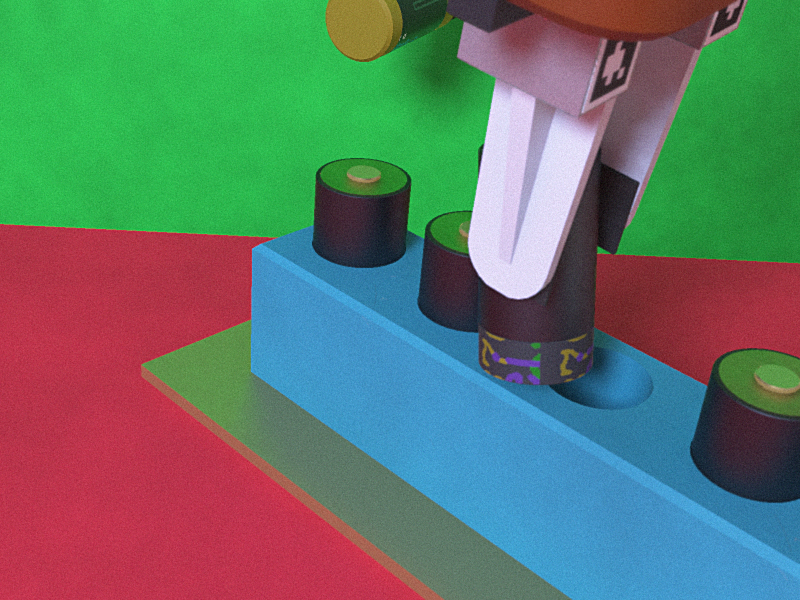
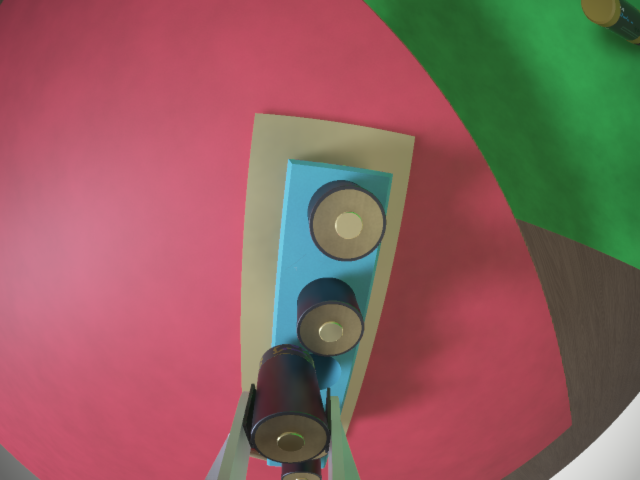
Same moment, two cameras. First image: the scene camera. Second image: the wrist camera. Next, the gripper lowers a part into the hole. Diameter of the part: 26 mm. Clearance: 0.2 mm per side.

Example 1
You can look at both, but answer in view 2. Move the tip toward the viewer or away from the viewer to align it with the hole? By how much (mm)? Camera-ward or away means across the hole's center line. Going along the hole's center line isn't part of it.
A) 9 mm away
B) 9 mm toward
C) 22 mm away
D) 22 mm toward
A
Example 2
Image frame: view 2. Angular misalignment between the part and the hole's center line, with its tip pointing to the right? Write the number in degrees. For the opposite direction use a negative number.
-4
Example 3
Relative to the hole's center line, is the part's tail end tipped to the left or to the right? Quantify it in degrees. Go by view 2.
4° right
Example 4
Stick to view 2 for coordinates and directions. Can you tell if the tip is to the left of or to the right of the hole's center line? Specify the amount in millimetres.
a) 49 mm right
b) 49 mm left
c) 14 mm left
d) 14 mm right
c
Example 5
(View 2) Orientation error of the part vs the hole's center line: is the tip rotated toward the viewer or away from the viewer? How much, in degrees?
11° away
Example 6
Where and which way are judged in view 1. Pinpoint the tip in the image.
(535, 361)
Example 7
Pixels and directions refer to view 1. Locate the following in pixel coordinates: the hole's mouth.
(597, 376)
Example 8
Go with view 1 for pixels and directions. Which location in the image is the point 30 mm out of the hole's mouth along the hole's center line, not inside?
(619, 265)
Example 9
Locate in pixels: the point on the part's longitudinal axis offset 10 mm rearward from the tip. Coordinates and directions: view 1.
(535, 321)
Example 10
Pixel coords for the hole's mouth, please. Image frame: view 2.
(315, 373)
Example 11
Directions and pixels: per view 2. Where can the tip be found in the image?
(286, 367)
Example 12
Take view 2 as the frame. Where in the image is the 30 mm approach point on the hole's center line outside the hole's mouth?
(318, 417)
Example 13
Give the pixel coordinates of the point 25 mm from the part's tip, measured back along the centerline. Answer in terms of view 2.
(288, 398)
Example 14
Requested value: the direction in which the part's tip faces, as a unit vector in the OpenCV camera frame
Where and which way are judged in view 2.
[-0.12, -0.09, 0.99]
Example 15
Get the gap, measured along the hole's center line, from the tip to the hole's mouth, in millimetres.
6
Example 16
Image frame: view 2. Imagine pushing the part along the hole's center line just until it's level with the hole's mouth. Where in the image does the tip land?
(287, 359)
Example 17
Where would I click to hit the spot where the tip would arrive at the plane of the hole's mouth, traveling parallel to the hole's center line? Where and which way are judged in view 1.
(531, 384)
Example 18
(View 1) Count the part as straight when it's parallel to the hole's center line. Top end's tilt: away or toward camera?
away
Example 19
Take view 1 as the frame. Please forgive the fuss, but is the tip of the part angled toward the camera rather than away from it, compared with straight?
Yes
